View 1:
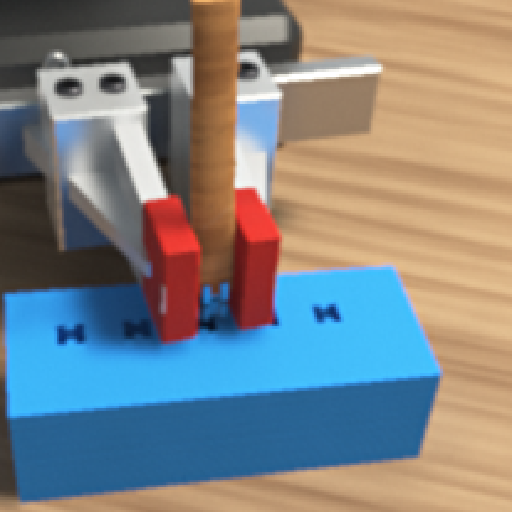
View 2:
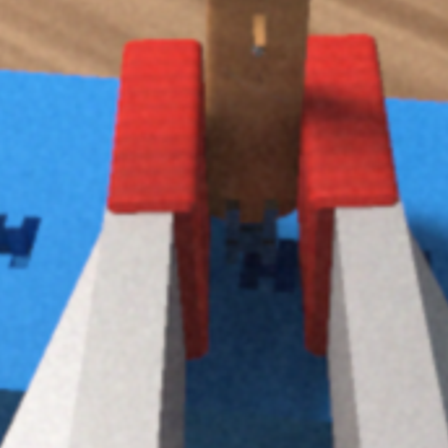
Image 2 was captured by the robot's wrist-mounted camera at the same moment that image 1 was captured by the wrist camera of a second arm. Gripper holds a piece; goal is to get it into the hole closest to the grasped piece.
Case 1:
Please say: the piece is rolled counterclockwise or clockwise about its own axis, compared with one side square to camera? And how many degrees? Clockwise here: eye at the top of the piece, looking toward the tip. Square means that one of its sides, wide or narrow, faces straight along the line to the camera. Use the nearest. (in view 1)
Hard to tell from this view: somewhere between 1.0° counterclockwise and 38.0° counterclockwise. I'd look again from closer, or from another side.
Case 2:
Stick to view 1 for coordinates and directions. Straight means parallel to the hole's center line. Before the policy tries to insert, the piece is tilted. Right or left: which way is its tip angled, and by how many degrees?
Right, 1.9 degrees
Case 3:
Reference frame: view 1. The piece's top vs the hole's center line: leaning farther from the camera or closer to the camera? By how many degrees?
0.9° closer
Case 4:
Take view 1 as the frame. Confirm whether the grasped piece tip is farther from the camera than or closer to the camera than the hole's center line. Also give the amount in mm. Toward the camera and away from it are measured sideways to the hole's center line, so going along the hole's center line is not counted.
0 mm
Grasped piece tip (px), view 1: [211, 310]
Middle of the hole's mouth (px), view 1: [201, 323]
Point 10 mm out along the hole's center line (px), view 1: [204, 281]
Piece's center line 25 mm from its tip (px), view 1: [213, 197]
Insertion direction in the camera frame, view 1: [-0.08, 0.75, 0.66]
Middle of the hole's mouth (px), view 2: [268, 263]
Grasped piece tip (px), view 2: [249, 241]
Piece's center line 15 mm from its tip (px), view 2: [253, 130]
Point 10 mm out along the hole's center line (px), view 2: [268, 194]
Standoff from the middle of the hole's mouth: 3 mm
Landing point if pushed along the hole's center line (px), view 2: [249, 261]
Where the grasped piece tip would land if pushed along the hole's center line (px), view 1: [211, 323]
